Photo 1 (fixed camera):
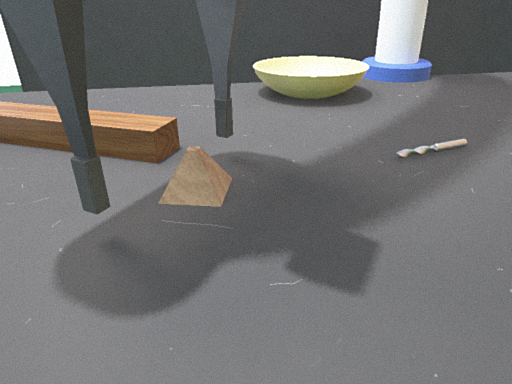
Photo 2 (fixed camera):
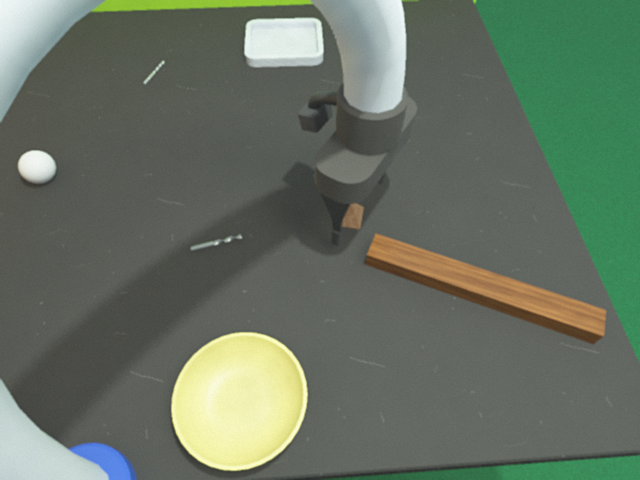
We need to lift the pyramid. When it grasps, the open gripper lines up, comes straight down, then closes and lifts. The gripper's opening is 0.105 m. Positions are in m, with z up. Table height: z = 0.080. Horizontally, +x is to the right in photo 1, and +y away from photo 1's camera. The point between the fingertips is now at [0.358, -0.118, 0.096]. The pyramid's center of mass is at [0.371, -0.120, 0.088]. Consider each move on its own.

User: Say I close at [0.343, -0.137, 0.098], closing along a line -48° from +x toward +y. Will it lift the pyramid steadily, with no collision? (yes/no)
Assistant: no

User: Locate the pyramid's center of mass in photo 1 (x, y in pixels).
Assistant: [196, 178]

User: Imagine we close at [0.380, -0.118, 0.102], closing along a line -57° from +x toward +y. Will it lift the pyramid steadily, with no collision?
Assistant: No.

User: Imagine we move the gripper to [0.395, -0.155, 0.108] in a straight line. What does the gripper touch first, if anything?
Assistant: Nothing
